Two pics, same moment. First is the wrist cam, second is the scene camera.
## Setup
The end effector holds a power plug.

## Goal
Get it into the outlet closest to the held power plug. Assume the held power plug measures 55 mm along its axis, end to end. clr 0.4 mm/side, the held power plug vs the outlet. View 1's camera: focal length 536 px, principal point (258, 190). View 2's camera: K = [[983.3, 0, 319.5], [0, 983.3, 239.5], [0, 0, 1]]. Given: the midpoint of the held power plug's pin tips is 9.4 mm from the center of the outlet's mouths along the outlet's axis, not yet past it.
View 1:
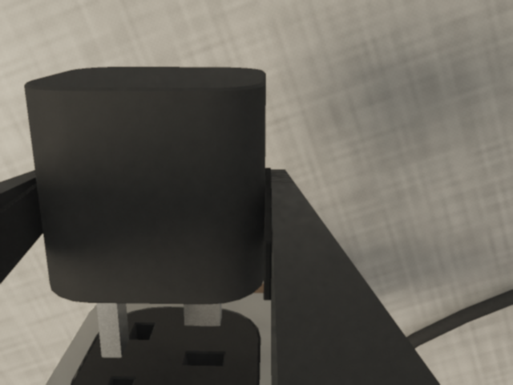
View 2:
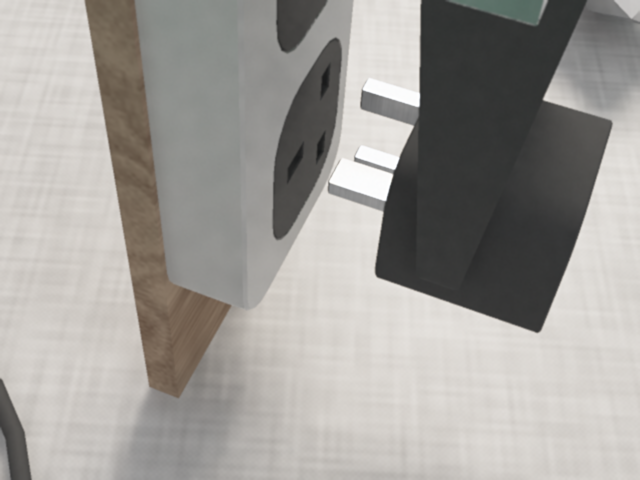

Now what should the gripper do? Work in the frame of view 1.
It's lined up and straight, so guide it straight in.
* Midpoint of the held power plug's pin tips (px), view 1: (170, 322)
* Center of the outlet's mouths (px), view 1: (172, 357)
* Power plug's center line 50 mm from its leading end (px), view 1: (158, 101)
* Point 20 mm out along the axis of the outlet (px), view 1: (168, 280)
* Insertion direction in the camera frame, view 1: [-0.01, 0.95, 0.31]
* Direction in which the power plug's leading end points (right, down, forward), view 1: [0.00, 0.95, 0.31]
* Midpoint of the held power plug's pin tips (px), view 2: (345, 153)
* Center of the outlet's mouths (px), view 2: (307, 141)
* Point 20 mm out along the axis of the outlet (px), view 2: (387, 167)
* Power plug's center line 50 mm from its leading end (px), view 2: (553, 221)
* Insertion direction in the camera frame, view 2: [-0.93, -0.32, 0.20]
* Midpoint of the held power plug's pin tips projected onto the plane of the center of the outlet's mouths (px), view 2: (307, 141)
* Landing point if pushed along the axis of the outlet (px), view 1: (172, 357)
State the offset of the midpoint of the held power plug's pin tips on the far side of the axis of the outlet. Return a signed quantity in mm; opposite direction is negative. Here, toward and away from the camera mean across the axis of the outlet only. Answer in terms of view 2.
0.1
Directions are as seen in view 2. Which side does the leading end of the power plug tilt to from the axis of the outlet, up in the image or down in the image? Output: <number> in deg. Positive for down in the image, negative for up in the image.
0
